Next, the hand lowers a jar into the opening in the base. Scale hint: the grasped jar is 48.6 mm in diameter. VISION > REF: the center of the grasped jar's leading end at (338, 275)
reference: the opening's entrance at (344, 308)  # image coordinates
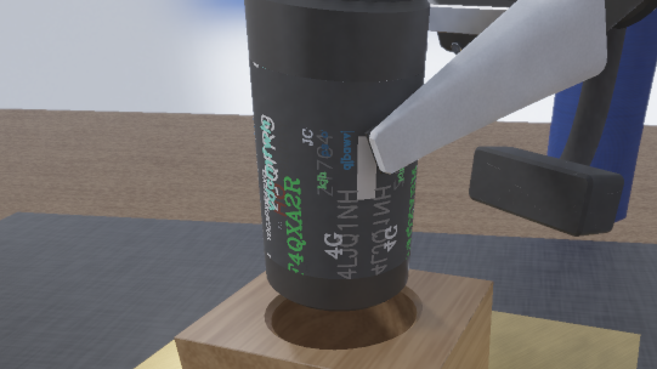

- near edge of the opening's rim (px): (347, 345)
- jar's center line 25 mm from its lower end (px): (338, 208)
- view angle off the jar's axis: 60 deg
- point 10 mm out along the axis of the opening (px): (342, 281)
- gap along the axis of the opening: 8.6 mm
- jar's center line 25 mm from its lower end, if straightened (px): (332, 206)
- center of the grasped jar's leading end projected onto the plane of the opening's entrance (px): (340, 298)
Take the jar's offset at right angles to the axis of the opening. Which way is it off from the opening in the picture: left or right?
Left
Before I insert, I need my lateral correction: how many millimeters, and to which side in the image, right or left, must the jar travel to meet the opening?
1.1 mm, right
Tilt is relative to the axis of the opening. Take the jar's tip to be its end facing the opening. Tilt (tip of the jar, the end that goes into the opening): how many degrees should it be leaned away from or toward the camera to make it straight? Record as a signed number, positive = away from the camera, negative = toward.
-6°
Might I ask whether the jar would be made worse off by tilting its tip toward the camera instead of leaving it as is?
No
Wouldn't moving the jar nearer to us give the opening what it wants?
Yes
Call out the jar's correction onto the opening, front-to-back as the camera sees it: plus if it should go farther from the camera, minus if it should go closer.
-7.9 mm
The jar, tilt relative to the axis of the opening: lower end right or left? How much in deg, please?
4 deg left
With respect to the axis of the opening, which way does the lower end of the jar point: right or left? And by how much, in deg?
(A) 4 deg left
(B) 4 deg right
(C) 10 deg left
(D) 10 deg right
A
